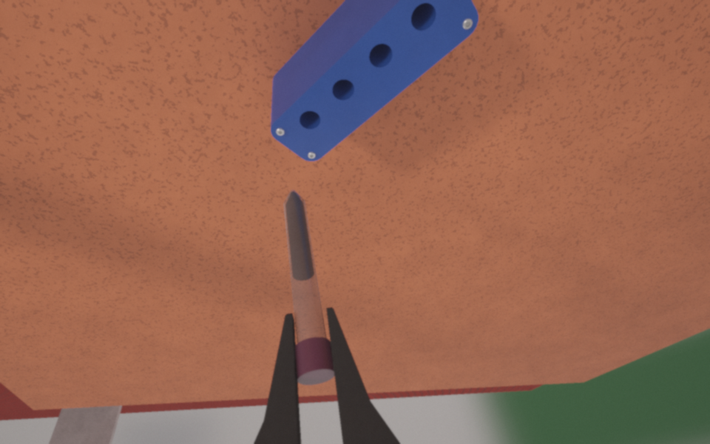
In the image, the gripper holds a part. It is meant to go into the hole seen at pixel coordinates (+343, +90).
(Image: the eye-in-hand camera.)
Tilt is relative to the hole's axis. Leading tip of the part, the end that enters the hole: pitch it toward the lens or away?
Toward the lens

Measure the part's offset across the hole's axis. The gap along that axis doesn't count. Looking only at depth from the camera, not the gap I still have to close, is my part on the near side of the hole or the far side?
It's on the far side.

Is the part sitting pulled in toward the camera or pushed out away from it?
Pushed out away from the camera, 29.2 mm.

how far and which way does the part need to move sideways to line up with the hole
28.3 mm right

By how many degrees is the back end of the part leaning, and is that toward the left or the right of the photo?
4°, toward the right.
